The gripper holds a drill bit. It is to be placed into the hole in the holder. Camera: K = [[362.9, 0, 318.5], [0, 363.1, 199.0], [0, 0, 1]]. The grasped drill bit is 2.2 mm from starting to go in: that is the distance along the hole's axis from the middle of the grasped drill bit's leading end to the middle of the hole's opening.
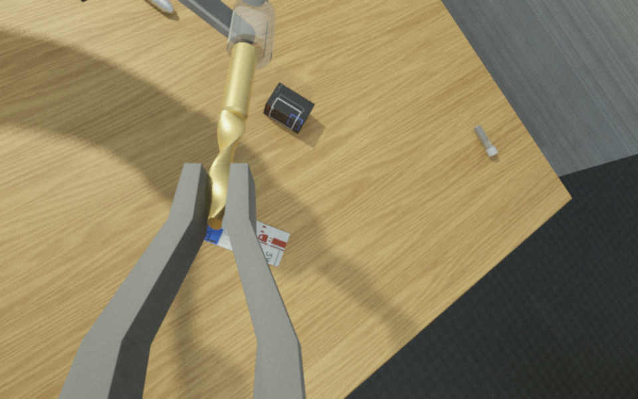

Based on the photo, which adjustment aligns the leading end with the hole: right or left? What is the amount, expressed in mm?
right, 1.9 mm

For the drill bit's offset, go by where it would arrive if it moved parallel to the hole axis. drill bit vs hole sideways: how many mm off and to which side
1.9 mm, left

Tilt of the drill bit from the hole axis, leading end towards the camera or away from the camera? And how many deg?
away, 1 degree

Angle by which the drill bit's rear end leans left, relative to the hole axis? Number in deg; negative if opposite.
1

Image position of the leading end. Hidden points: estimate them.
(245, 51)

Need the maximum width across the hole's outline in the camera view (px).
31 px

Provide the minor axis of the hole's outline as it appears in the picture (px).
23 px

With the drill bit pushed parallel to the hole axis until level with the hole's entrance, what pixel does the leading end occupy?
(245, 47)
